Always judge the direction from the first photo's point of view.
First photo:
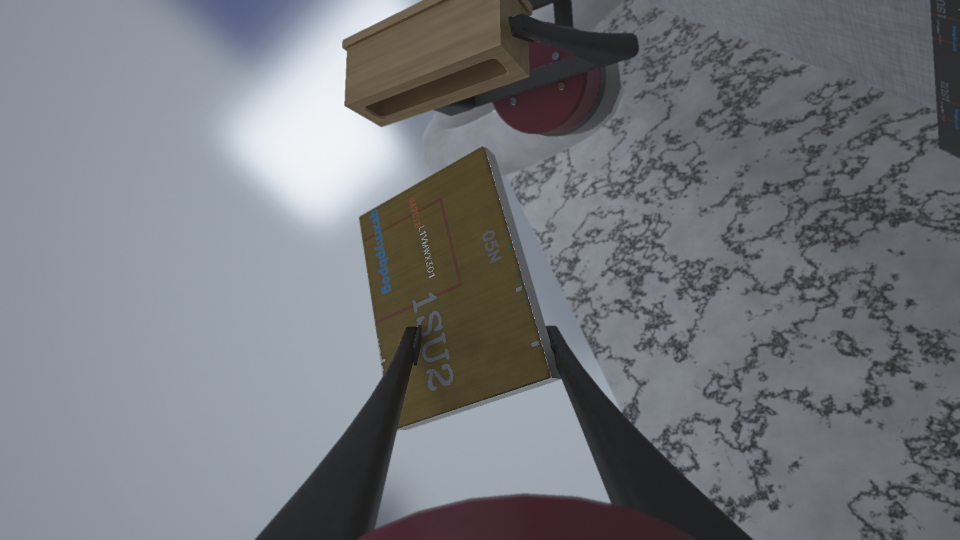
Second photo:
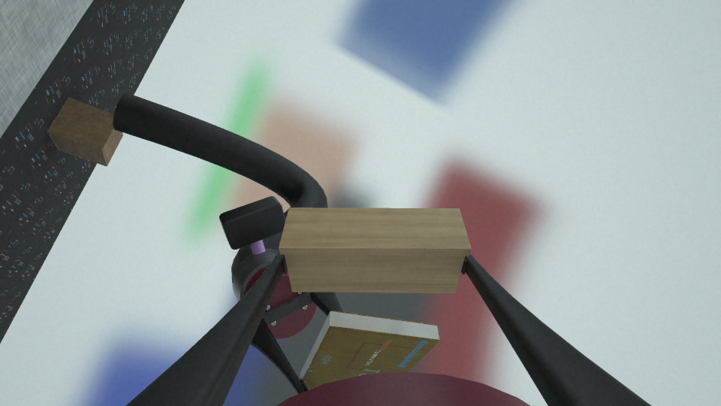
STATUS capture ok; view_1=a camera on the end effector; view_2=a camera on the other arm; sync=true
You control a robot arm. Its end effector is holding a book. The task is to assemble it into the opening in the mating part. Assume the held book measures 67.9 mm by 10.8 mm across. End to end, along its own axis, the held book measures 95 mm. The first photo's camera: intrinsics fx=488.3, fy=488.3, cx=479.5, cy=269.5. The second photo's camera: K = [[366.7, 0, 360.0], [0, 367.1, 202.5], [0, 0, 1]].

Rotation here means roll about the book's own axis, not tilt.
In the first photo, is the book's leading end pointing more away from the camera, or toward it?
Away
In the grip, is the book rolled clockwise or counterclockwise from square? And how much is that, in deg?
Counterclockwise, 32°
